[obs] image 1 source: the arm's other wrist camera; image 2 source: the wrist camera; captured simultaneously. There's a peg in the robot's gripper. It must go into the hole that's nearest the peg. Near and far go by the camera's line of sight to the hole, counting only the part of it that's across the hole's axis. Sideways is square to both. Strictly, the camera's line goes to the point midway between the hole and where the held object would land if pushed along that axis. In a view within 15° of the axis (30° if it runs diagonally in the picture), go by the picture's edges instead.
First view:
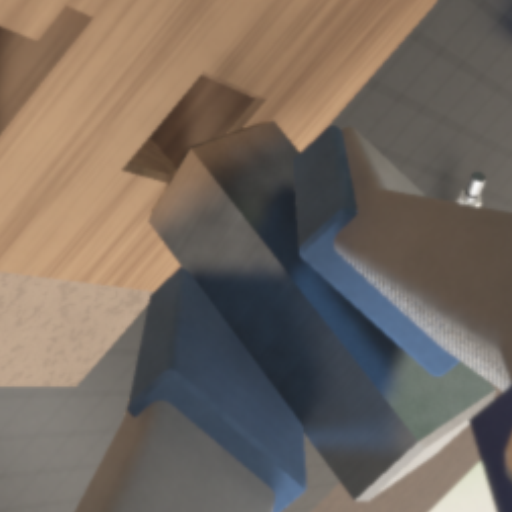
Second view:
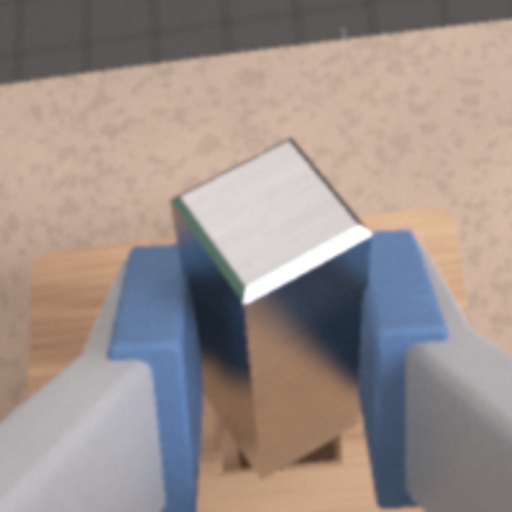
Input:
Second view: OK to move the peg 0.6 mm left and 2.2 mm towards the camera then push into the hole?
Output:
Not yet. That move goes the wrong way. Tilt the peg's back end 7 deg left and 5 deg towards the camera, pivoting on its leading end. Twist it 29 deg clockwise, as seen from its back end. Move the peg 0.6 mm left and 2.2 mm away from the camera. Then slide it straight in.
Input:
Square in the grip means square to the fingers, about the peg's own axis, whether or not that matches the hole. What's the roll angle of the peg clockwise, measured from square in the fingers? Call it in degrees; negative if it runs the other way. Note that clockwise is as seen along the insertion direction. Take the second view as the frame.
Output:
-29
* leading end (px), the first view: [207, 165]
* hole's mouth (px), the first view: [196, 133]
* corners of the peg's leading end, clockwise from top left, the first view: [189, 146], [262, 121], [222, 183], [151, 209]
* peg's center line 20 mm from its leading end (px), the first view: [308, 296]
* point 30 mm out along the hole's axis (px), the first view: [354, 308]
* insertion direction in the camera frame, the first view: [-0.58, -0.65, 0.50]
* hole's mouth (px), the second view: [275, 411]
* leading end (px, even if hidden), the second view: [280, 411]
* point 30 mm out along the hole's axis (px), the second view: [240, 314]
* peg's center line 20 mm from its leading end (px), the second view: [275, 327]
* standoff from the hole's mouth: 5.2 mm
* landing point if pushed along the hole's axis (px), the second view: [285, 425]
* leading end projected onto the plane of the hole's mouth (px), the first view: [181, 137]
